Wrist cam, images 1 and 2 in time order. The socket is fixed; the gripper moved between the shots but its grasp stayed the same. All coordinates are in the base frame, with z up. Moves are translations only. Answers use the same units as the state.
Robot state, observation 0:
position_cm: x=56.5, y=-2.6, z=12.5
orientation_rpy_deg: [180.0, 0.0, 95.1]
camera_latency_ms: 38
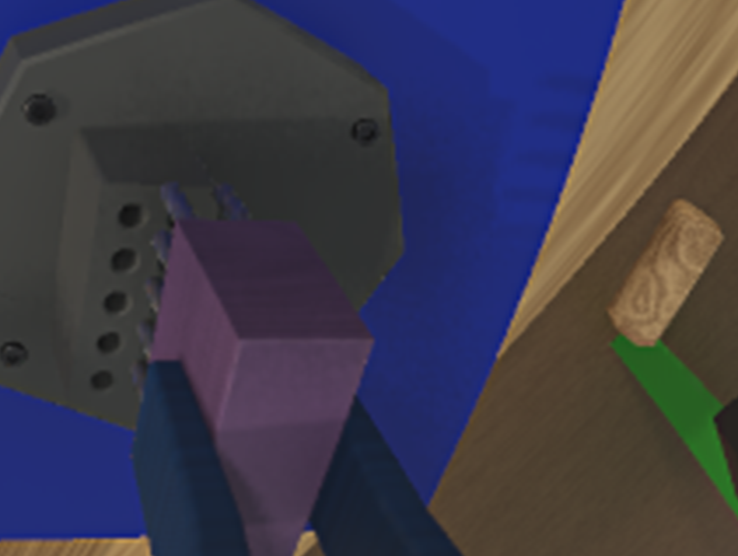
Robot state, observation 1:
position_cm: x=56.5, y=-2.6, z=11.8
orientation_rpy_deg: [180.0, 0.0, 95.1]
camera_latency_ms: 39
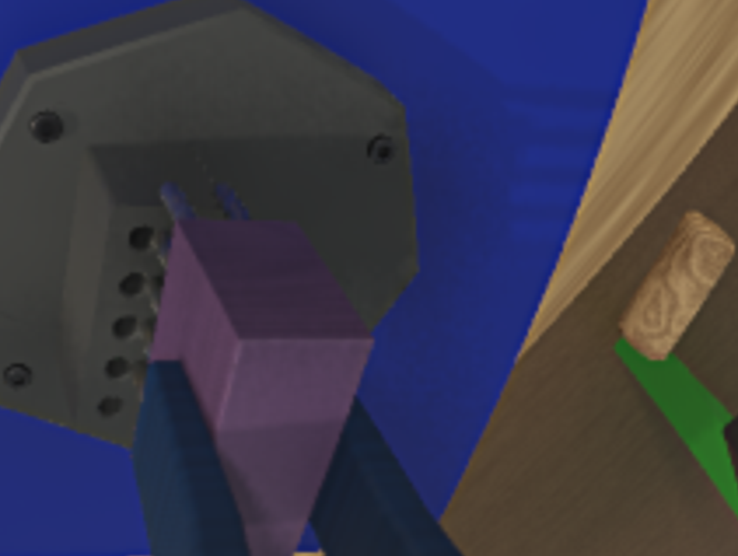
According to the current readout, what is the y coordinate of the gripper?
-2.6 cm

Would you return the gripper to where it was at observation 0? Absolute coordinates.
x=56.5, y=-2.6, z=12.5
